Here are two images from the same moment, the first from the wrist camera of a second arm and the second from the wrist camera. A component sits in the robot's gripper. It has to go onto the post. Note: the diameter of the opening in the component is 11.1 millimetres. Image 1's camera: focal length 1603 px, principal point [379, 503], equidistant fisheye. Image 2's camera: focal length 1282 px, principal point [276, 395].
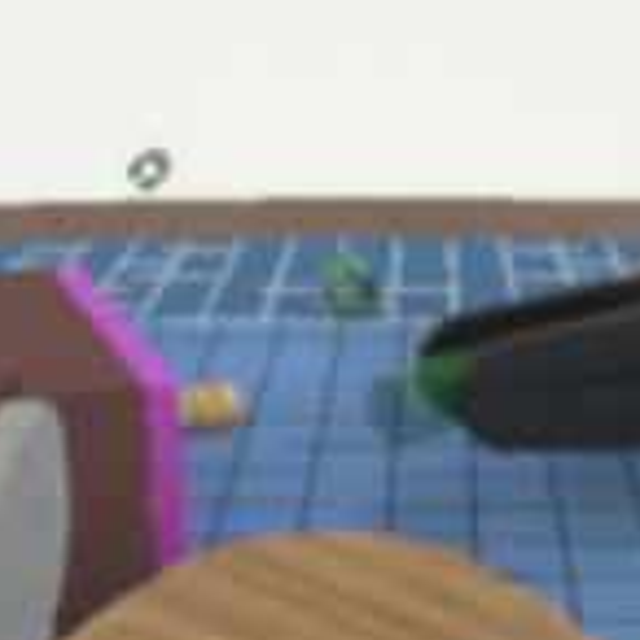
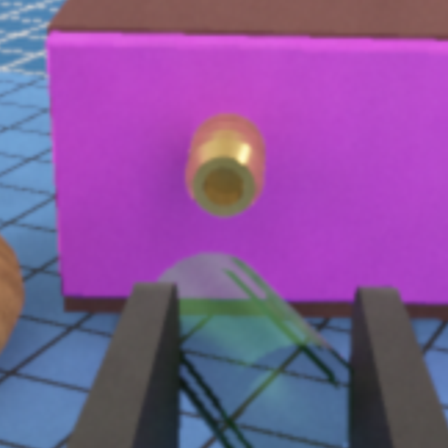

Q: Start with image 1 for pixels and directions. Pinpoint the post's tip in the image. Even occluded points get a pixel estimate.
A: [234, 408]
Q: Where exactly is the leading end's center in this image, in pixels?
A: [390, 411]
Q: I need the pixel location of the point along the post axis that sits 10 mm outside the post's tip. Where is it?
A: [286, 401]
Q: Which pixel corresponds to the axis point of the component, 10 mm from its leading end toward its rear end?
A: [427, 399]
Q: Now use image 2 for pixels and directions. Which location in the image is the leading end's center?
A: [205, 312]
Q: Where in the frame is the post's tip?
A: [223, 186]
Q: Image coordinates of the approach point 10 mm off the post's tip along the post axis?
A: [220, 213]
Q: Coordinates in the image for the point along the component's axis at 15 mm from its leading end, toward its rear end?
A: [251, 367]
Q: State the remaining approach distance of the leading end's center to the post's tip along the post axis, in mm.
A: 30.6 mm
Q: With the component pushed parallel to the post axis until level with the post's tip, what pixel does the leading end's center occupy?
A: [216, 218]
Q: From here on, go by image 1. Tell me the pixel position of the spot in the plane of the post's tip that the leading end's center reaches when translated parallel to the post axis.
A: [237, 432]
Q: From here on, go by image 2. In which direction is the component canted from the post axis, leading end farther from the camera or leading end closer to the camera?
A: farther
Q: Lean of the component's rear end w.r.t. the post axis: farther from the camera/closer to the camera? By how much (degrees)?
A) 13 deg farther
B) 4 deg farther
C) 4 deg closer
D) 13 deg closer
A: C
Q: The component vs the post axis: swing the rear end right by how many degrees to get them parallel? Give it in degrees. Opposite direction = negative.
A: -21
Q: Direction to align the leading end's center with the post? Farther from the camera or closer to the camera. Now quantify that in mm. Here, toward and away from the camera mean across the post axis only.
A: 4.5 mm closer
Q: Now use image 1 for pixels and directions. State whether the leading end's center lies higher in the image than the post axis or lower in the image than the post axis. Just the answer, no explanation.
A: lower
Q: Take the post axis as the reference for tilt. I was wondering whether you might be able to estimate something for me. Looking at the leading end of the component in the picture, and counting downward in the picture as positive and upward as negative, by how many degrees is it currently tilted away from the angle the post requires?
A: +8°
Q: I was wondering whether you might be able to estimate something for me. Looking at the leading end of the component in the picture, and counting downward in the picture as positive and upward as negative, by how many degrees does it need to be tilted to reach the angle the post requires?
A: -8°
